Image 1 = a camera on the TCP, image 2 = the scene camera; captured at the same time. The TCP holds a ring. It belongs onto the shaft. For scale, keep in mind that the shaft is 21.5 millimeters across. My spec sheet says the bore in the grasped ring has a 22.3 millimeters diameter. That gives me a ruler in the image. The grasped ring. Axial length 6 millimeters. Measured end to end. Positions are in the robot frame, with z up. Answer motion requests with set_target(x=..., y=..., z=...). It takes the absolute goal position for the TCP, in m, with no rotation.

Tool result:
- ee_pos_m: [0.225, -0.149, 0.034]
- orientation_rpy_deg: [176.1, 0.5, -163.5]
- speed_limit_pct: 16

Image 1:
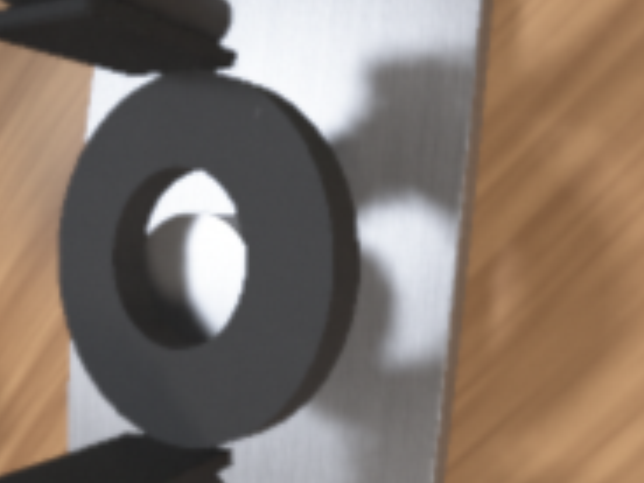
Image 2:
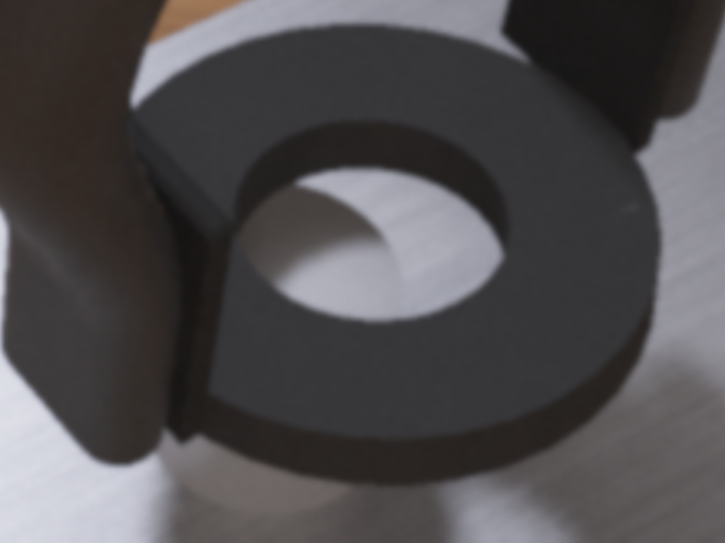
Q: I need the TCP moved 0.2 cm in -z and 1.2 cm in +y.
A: set_target(x=0.225, y=-0.137, z=0.032)
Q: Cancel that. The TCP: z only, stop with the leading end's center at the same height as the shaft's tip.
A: set_target(x=0.225, y=-0.149, z=0.030)
